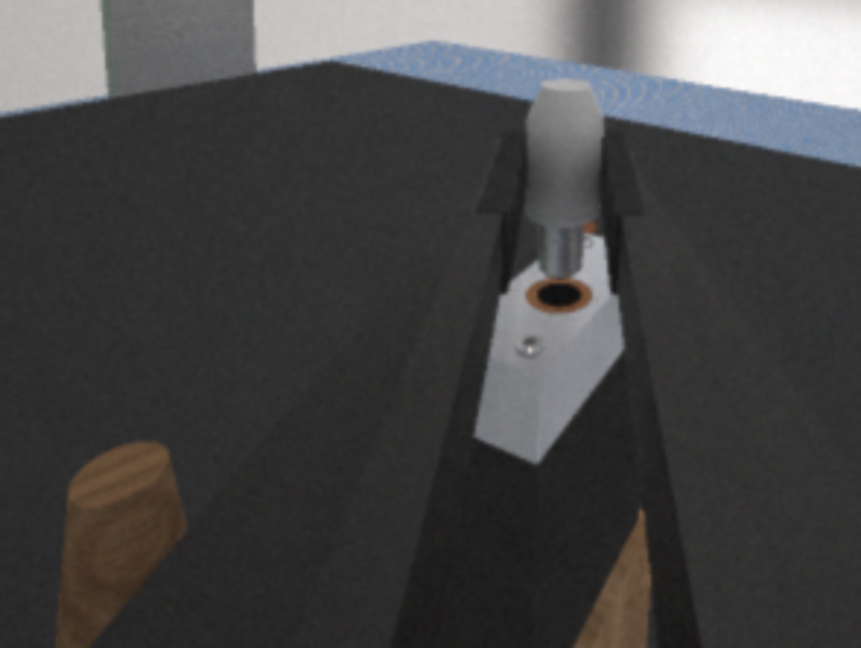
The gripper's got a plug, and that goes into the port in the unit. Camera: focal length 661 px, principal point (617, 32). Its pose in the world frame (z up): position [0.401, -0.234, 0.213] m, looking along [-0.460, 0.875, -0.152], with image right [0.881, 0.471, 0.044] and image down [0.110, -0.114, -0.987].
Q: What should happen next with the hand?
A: It's lined up and straight, so guide it straight in.
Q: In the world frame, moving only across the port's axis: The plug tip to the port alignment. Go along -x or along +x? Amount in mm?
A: 0.0 mm
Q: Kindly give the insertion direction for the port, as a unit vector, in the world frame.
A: [0.00, 0.00, -1.00]
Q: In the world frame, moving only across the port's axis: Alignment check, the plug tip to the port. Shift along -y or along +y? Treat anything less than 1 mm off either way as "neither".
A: neither
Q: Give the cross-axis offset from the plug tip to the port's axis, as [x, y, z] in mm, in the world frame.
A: [0.0, 0.0, 0.0]
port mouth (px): (559, 294)
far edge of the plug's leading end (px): (560, 263)
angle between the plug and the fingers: 90°
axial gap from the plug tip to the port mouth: 5.5 mm
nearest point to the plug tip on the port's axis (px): (560, 271)
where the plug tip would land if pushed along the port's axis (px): (559, 294)
